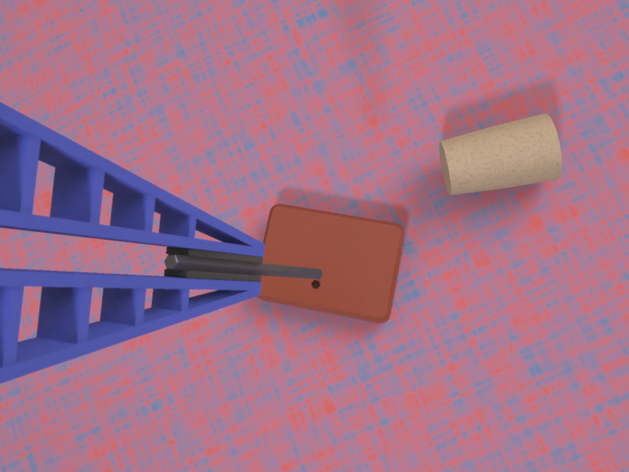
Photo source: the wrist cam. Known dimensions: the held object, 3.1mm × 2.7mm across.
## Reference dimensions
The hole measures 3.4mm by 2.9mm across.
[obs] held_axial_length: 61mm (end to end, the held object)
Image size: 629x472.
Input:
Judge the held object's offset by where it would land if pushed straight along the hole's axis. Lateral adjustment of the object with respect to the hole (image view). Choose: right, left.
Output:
Left
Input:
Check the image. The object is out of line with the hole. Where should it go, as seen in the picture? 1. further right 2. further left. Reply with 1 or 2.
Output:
2
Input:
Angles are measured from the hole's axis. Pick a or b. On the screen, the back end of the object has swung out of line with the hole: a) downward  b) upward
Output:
a
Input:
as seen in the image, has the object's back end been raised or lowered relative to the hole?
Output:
it's been lowered.
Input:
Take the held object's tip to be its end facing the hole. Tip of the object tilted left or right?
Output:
Right
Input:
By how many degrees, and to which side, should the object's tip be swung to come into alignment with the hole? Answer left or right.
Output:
17 degrees, left
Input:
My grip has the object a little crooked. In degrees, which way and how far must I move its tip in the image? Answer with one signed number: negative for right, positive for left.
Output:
17°
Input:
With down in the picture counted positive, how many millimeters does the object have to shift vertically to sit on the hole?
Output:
-4.1 mm
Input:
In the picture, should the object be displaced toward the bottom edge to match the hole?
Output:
No
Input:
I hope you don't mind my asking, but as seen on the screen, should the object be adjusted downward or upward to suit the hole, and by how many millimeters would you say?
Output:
Upward, 4.1 mm
